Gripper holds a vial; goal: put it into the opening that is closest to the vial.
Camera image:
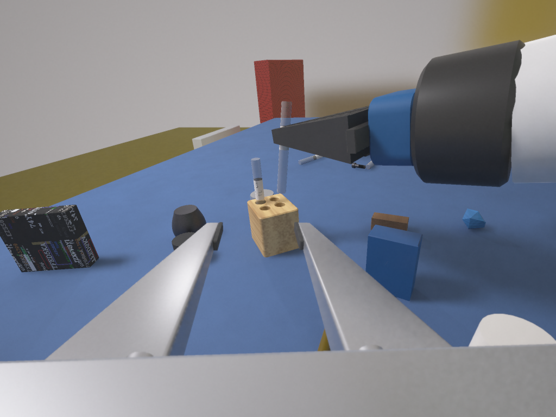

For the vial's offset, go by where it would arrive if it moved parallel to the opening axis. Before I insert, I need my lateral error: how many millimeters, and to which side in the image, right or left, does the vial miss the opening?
2.2 mm, right
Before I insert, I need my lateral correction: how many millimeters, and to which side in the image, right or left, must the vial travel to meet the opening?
2.2 mm, left
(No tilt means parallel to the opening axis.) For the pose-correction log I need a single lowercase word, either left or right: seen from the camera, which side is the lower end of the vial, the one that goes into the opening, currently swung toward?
left
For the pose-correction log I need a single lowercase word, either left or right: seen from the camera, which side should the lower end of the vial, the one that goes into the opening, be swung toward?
right
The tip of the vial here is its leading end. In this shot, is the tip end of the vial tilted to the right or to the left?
It's tilted to the left.
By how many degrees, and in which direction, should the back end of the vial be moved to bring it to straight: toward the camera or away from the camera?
5°, toward the camera
